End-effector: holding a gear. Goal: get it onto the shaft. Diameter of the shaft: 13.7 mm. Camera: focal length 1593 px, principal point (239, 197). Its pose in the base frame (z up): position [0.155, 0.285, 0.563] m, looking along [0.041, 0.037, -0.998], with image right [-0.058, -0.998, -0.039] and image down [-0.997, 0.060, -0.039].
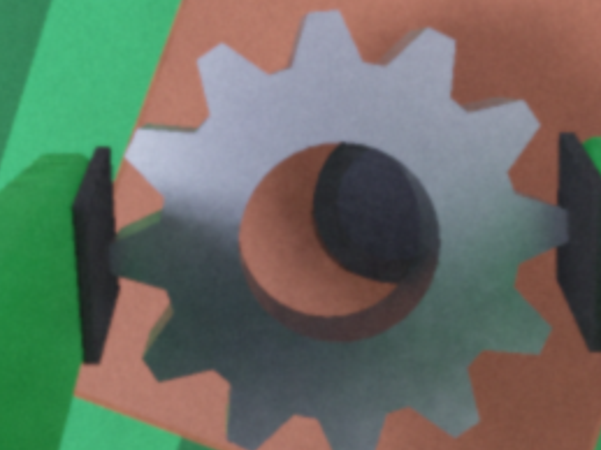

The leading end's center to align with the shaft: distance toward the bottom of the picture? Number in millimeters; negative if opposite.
-2.1

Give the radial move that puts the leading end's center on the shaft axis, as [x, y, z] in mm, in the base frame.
[1.8, -5.8, 0.0]

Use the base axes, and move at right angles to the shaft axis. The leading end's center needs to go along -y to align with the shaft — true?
Yes

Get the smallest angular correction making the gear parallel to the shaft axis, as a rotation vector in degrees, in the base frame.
[-2, 7, 0]

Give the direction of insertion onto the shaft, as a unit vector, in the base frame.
[0.00, 0.00, -1.00]

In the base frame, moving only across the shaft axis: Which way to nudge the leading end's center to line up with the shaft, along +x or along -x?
+x

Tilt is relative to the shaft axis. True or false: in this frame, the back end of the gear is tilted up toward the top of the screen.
False

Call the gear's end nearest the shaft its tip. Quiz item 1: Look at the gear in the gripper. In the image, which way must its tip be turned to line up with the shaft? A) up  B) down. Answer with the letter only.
B

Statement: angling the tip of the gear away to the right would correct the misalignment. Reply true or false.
true

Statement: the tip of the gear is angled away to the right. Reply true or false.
false
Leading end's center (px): (329, 225)
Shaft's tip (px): (396, 201)
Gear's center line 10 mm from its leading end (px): (337, 239)
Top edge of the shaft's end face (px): (396, 143)
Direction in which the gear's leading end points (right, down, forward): [-0.01, -0.08, 1.00]
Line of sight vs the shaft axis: 4 degrees

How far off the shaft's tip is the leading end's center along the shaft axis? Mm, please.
Hard to tell from nearly end-on: about 0 to 10 mm. A side view would help.
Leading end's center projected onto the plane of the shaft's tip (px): (328, 226)
